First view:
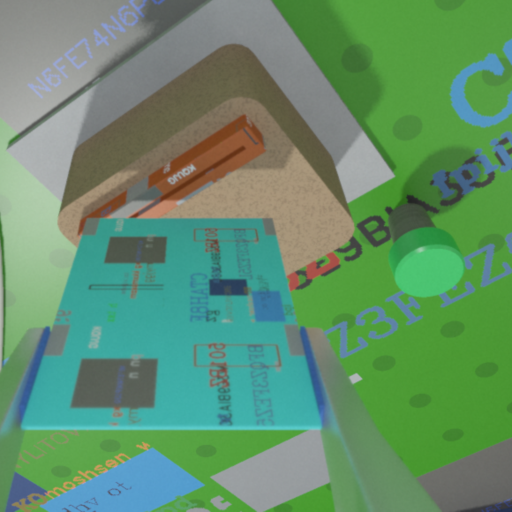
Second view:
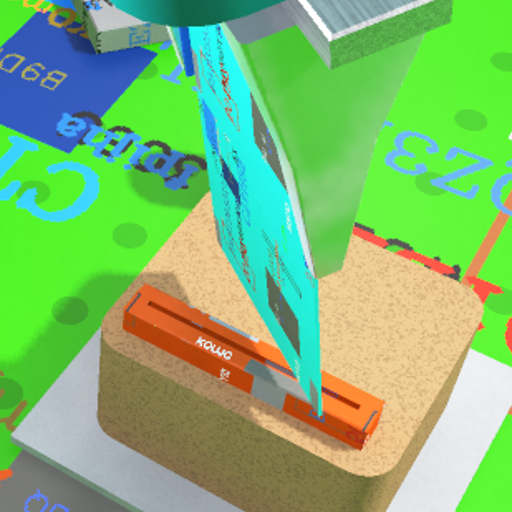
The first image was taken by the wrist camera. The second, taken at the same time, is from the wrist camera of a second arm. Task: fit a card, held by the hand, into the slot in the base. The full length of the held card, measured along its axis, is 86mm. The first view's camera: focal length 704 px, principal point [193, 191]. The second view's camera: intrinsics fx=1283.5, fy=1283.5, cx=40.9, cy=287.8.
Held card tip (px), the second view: [266, 323]
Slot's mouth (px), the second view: [250, 353]
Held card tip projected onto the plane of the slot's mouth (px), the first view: [179, 209]
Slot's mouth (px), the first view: [167, 195]
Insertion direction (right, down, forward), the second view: [0.01, 0.65, 0.76]
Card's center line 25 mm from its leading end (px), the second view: [261, 259]
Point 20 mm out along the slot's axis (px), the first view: [166, 238]
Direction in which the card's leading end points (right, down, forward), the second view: [0.19, 0.58, 0.80]
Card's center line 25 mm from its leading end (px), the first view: [178, 261]
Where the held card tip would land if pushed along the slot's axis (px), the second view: [264, 336]

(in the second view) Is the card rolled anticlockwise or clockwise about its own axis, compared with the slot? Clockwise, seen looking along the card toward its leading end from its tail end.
Clockwise
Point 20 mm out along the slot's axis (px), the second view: [261, 297]
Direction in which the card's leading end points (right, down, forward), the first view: [0.00, -0.40, 0.92]

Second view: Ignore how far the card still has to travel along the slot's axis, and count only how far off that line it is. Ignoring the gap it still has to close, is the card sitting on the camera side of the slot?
No

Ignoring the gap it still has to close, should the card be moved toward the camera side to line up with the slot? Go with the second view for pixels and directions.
Yes

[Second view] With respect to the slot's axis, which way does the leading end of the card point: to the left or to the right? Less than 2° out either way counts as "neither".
Right

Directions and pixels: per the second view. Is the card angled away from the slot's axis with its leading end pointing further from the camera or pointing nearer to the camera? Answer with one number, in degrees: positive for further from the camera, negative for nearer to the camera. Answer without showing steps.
7

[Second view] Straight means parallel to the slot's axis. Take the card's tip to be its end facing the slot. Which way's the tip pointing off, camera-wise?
Away from the camera.
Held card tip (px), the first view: [179, 218]

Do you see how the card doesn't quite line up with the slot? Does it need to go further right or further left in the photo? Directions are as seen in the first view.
It needs to go further left.

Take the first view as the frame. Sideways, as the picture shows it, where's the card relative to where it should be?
Too far right

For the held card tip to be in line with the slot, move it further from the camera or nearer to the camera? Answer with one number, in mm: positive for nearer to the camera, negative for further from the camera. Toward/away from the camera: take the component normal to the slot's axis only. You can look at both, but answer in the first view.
5.0
